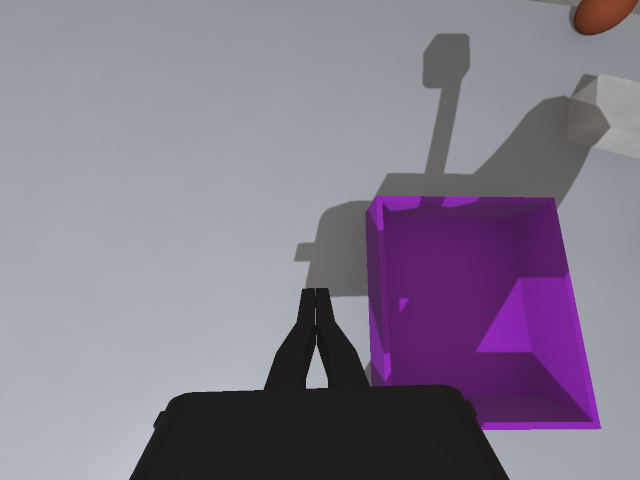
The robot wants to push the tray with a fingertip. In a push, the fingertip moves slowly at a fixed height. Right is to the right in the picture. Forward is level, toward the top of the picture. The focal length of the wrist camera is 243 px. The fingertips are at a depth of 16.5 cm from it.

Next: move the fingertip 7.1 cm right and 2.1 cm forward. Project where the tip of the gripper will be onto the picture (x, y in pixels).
[416, 268]

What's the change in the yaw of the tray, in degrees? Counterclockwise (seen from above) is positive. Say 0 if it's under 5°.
-7

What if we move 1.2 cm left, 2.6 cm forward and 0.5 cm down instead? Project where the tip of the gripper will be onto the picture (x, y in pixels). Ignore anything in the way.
[299, 262]

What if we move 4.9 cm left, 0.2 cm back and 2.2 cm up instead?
[232, 305]

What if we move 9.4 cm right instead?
[452, 299]
